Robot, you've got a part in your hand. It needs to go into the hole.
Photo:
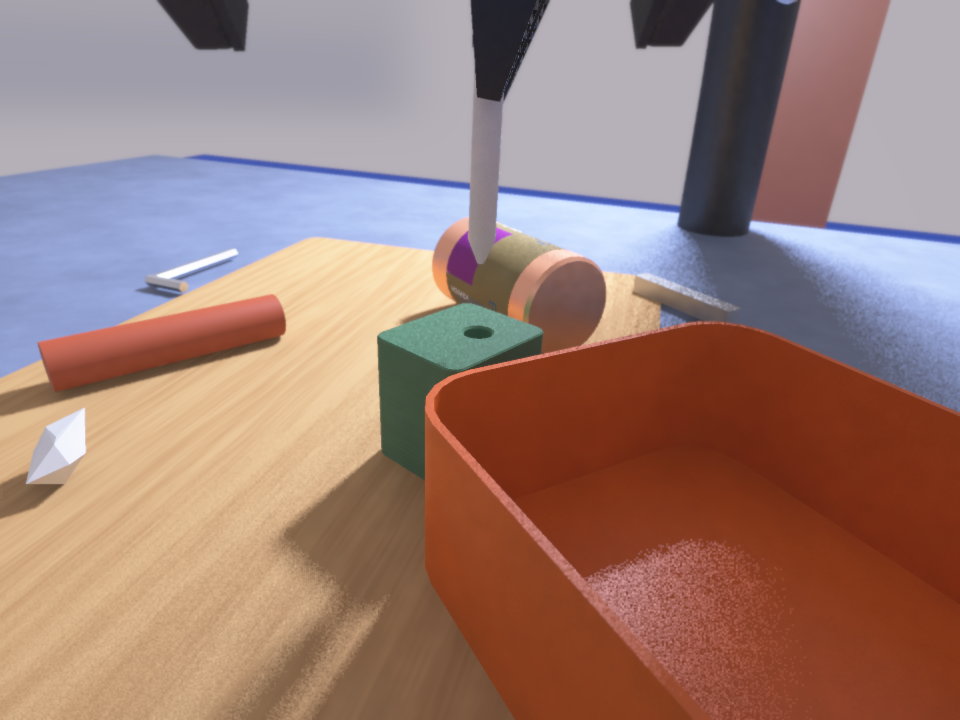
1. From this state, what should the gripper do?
It's lined up and straight, so slide it straight in.

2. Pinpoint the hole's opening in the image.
(477,332)

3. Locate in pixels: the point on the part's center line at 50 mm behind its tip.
(487,117)

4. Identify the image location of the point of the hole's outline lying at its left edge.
(463,331)

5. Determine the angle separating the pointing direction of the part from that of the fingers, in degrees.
11 degrees

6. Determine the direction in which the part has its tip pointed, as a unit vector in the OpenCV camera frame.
[-0.04, 0.90, 0.44]

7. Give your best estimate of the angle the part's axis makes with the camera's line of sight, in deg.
73 degrees

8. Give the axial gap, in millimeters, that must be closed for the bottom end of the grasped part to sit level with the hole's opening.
28 mm

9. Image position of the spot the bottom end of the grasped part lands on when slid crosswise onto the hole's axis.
(480,262)

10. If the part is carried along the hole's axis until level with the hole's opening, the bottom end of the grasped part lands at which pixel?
(477,332)

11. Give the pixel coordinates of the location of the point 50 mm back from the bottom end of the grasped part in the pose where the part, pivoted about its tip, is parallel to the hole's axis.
(486,117)
